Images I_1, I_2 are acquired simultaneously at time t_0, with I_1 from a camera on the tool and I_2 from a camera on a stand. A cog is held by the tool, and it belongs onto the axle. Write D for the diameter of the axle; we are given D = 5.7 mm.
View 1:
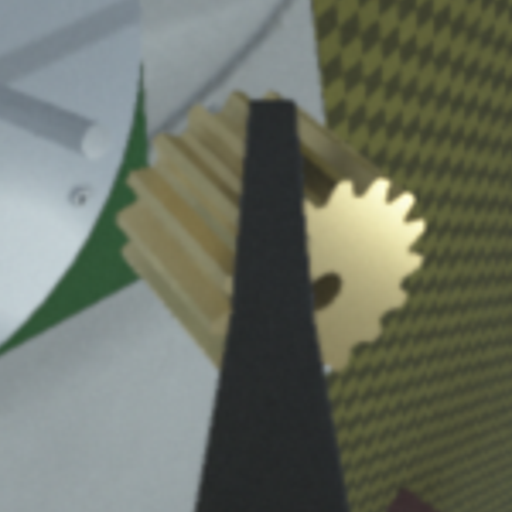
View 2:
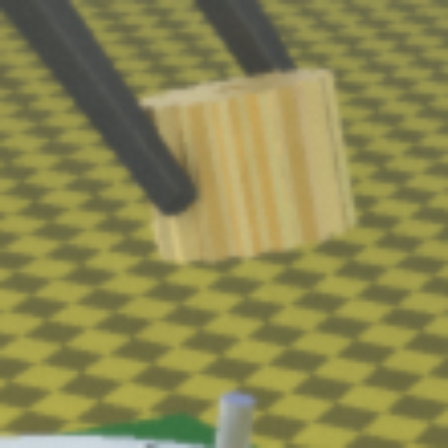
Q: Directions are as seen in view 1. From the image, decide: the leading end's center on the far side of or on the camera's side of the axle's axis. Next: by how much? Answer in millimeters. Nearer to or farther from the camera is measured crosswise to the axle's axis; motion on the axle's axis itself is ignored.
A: 0.0 mm

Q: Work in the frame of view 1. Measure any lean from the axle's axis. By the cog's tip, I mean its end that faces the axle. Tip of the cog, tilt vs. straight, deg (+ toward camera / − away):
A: -7°

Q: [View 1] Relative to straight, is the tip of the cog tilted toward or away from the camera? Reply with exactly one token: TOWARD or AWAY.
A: AWAY

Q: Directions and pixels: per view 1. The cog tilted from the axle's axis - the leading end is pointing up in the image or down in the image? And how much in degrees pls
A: 16° up
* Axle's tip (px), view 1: (96, 141)
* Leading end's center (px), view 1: (222, 193)
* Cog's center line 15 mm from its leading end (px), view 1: (282, 253)
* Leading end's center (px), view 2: (257, 239)
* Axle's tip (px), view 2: (238, 399)
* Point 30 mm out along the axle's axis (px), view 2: (259, 218)
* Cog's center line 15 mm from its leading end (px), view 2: (240, 144)
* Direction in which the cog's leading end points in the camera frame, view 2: [0.16, 0.93, 0.34]
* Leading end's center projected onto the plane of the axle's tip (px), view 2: (238, 399)
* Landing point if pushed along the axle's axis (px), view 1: (97, 141)
